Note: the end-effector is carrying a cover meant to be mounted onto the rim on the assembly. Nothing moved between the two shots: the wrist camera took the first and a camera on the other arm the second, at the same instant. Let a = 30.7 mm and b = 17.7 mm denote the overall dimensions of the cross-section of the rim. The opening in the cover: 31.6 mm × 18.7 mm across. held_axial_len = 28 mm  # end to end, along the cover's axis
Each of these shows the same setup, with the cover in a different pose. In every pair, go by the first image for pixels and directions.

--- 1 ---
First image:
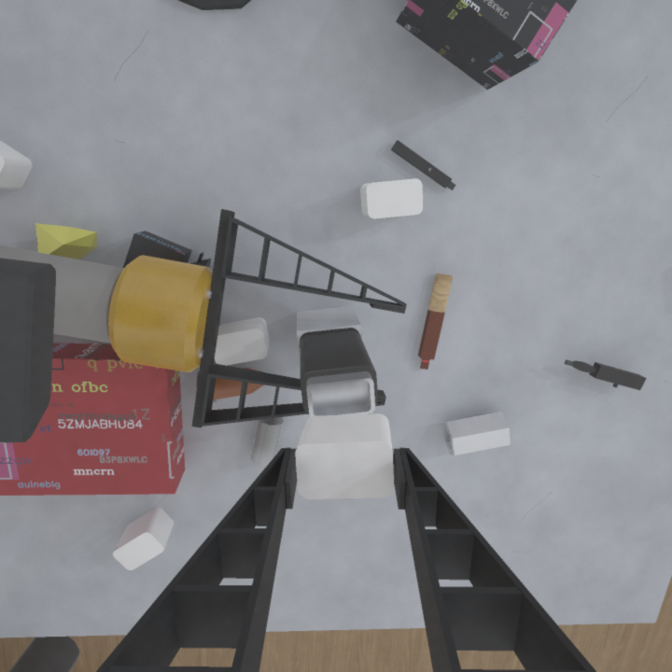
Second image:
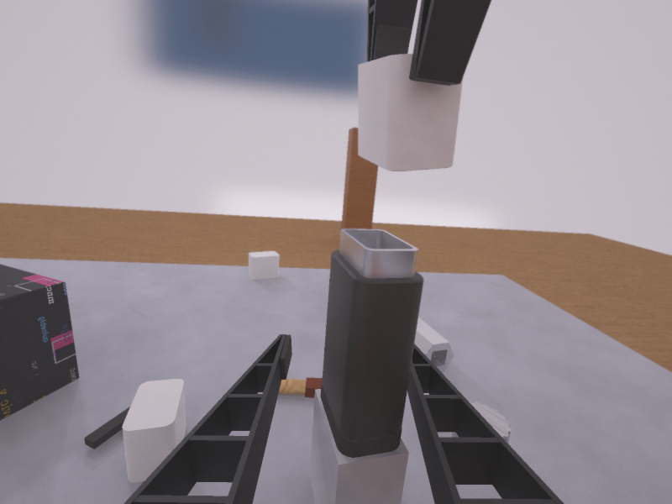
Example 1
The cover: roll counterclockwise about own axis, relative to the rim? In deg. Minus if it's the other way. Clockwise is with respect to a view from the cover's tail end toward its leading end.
-1
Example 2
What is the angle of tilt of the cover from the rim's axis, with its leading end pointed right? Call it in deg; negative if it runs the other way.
7
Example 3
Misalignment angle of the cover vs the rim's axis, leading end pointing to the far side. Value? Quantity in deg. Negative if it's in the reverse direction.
9
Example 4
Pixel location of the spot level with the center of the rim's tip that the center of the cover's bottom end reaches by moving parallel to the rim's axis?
(342, 410)

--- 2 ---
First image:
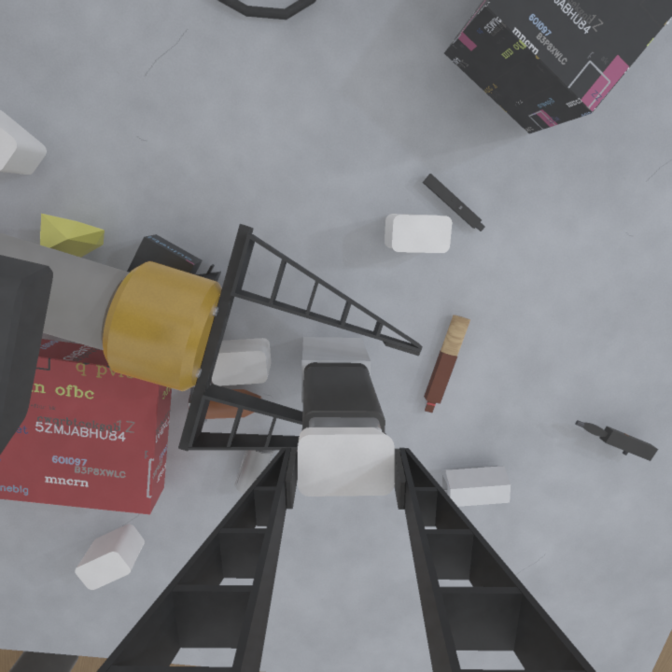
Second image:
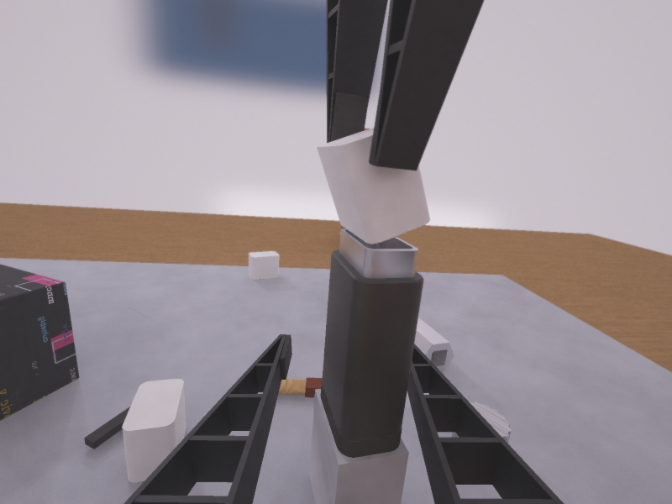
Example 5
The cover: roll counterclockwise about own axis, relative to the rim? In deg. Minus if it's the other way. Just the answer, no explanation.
1
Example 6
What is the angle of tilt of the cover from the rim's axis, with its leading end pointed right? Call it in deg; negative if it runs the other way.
-3
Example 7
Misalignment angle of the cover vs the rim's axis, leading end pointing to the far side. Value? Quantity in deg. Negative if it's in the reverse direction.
22
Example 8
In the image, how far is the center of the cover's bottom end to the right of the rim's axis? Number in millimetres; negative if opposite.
-2.3
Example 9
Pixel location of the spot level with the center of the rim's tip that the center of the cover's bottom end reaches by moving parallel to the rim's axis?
(339, 445)

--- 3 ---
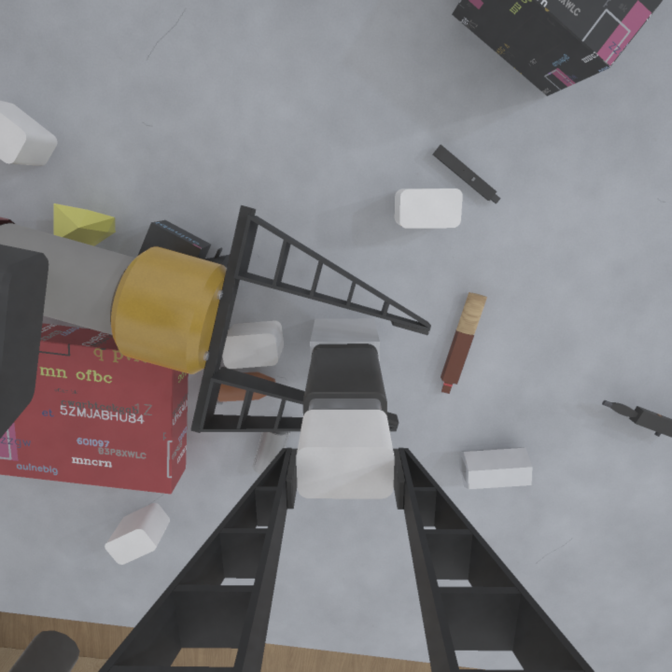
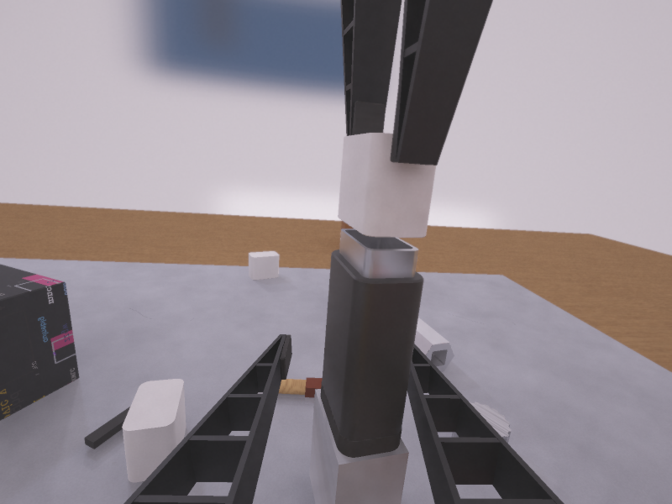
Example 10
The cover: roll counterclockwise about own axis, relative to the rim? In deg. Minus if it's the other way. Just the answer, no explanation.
0
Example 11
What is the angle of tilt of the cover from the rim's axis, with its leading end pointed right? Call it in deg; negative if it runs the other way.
0
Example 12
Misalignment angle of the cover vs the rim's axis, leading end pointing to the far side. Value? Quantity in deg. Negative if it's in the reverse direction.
0
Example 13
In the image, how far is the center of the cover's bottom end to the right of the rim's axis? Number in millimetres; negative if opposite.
0.0
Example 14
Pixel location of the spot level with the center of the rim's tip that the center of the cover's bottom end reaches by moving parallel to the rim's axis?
(345, 427)

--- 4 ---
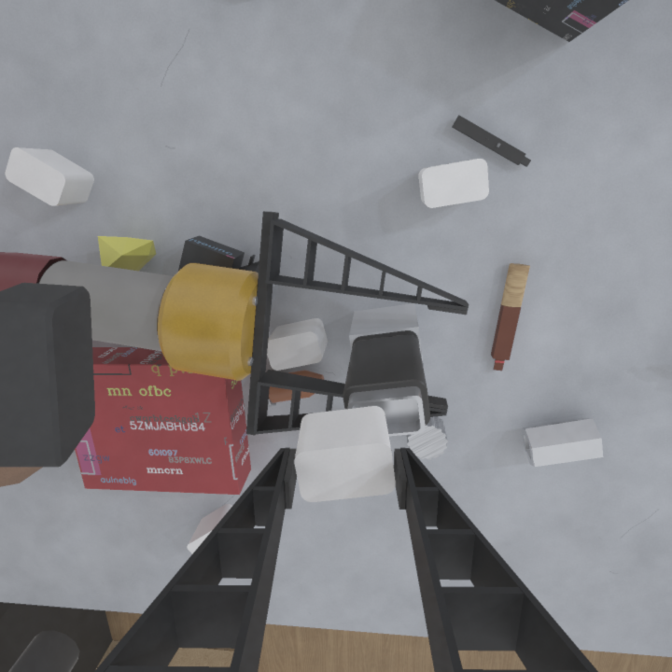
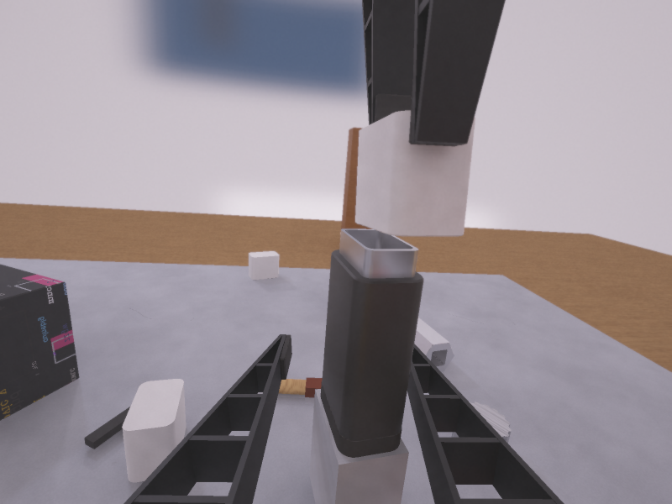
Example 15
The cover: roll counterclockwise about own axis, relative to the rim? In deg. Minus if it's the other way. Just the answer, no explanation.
-1
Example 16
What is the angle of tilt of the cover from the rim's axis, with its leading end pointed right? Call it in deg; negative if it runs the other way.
-5
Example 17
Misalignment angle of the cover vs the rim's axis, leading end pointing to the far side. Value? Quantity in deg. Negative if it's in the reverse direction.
2
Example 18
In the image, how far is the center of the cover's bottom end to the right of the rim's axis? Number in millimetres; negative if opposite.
-16.4
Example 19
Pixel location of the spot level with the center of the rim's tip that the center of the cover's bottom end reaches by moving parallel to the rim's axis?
(346, 423)
